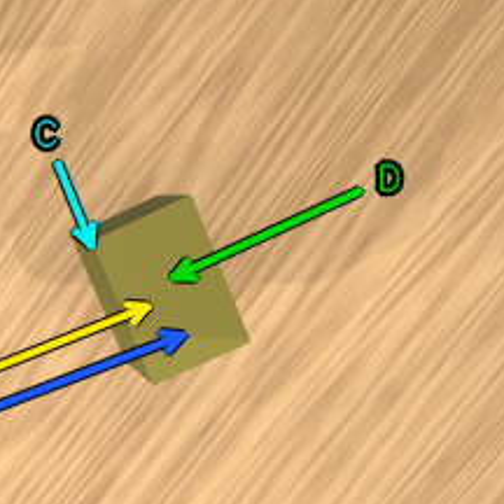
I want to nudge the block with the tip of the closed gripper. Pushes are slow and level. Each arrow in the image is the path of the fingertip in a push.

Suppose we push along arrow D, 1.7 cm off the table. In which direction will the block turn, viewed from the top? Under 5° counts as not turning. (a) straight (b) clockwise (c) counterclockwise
a
